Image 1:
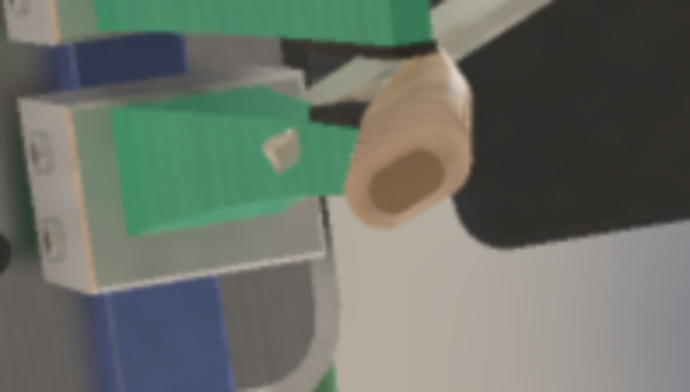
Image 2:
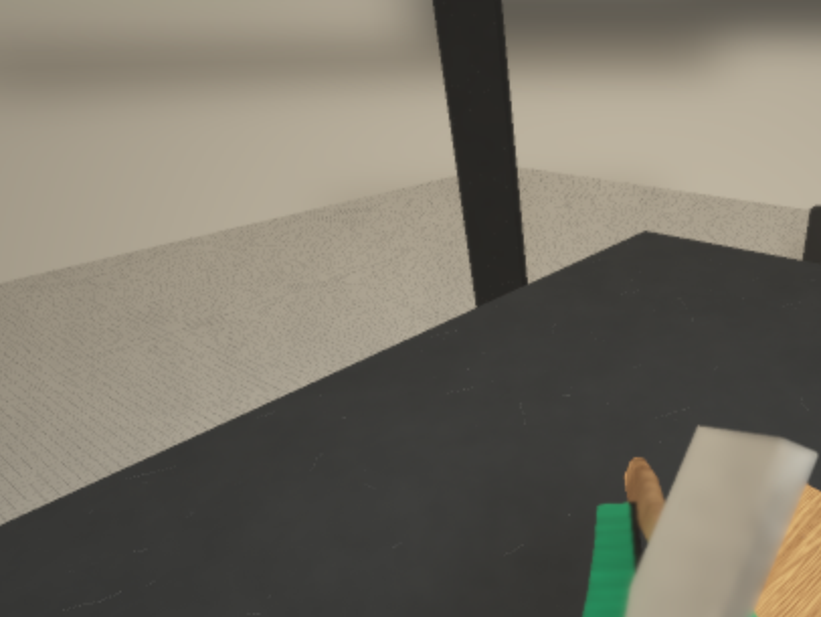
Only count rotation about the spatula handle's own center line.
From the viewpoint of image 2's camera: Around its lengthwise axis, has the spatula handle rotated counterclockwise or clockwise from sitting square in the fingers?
Clockwise
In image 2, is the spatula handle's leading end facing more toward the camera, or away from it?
Away
